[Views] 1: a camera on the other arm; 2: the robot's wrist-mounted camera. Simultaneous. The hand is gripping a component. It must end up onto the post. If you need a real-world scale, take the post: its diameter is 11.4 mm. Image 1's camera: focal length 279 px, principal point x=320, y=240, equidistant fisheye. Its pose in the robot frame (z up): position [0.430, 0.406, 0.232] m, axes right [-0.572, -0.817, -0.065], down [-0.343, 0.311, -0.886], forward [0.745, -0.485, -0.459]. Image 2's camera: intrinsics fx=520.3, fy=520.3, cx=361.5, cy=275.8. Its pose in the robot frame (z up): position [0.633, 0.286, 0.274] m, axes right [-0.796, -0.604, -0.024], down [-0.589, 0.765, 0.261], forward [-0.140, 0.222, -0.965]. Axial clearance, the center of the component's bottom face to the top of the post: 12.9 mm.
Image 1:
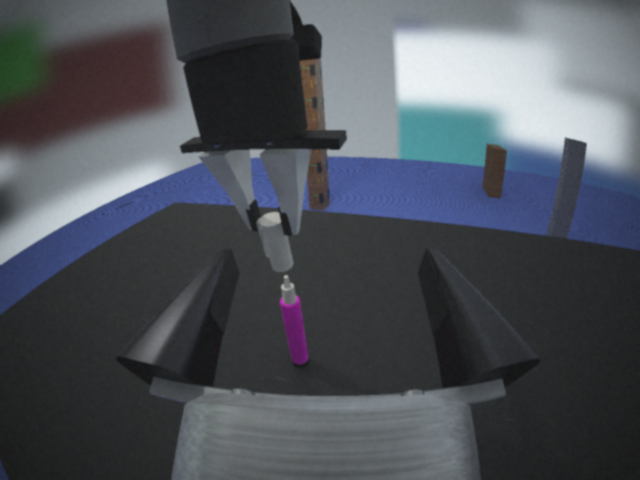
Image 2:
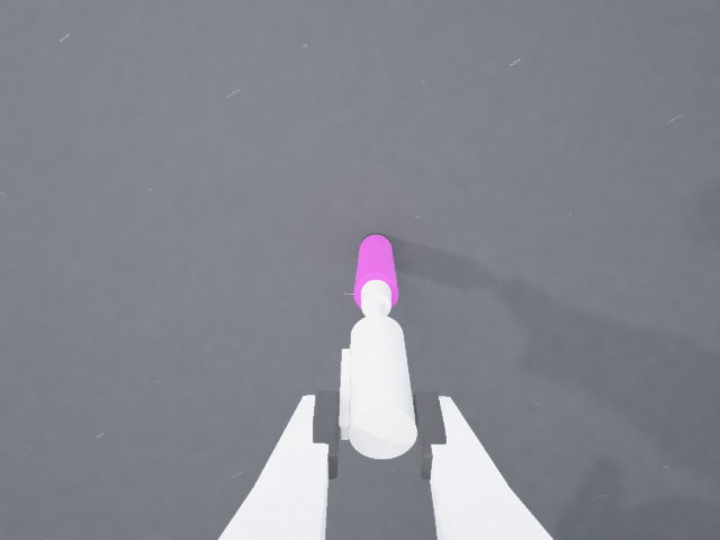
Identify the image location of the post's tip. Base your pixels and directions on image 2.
x=376, y=315
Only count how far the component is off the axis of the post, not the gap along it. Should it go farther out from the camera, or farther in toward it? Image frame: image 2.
Farther in toward the camera, 2.6 mm.
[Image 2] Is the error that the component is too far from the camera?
Yes
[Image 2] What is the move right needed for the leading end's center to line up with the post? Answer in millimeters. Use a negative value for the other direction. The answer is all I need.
-0.2
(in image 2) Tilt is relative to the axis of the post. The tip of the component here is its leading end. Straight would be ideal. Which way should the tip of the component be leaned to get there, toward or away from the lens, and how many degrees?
Away from the lens, 12°
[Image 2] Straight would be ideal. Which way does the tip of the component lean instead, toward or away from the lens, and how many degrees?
Toward the lens, 12°
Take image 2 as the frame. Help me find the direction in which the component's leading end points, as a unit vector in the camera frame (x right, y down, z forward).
[-0.01, -0.45, 0.89]
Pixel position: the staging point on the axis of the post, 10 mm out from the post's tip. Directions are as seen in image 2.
x=376, y=326
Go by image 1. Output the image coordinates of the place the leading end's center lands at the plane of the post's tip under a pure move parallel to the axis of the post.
x=284, y=278
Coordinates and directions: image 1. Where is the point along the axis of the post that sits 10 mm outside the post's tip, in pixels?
x=284, y=266
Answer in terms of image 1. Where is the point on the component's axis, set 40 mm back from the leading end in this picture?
x=271, y=221
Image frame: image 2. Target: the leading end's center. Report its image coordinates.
x=377, y=337
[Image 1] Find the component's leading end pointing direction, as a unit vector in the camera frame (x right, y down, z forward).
[0.10, 0.77, 0.63]
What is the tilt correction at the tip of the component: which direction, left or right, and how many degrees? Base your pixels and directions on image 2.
Right, 2°
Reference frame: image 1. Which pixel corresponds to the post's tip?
x=285, y=276
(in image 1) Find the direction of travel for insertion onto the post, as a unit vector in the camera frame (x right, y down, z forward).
[0.07, 0.89, 0.46]
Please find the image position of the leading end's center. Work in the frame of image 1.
x=282, y=264
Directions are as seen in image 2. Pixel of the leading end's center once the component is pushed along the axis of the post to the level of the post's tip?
x=376, y=322
